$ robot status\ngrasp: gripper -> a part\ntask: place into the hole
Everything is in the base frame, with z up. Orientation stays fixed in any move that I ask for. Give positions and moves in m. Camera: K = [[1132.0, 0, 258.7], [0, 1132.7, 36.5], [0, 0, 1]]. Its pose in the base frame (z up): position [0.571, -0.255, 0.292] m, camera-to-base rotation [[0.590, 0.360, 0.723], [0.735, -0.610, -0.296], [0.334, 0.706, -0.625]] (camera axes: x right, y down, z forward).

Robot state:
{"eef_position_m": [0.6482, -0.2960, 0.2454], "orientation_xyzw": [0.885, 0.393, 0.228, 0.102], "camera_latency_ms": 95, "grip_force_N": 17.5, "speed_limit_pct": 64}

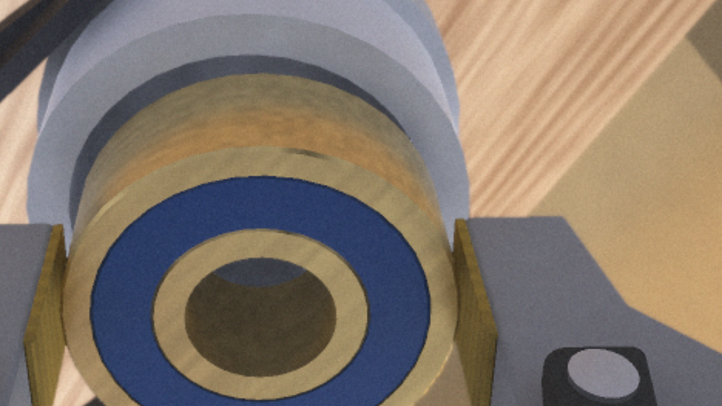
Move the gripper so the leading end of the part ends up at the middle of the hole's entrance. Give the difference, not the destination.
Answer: [-0.0001, -0.0002, -0.0022]
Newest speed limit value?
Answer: 64%
